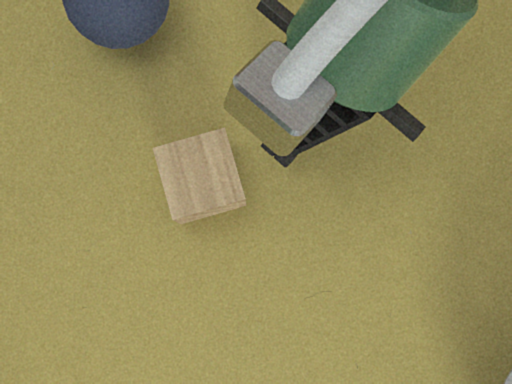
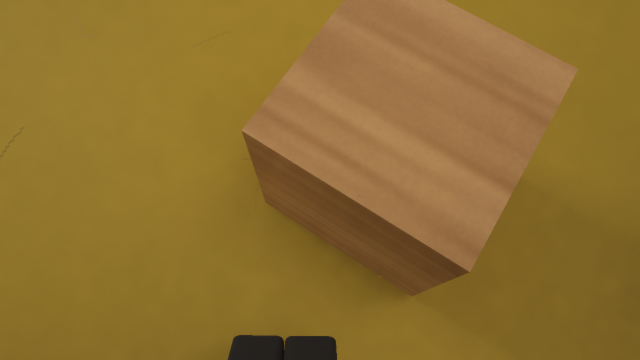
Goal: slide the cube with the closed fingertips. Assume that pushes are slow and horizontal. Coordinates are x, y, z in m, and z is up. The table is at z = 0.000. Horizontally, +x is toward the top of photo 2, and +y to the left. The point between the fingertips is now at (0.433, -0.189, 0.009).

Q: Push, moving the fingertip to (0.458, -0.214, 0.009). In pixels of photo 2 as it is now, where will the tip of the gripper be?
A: (404, 231)

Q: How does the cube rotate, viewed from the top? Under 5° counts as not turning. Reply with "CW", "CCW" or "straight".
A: CCW

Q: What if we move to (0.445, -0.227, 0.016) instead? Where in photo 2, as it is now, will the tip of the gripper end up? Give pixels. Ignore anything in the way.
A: (482, 294)

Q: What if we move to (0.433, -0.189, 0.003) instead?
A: (286, 354)

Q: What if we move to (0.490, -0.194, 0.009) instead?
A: (312, 99)

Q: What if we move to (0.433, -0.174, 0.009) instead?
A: (206, 355)
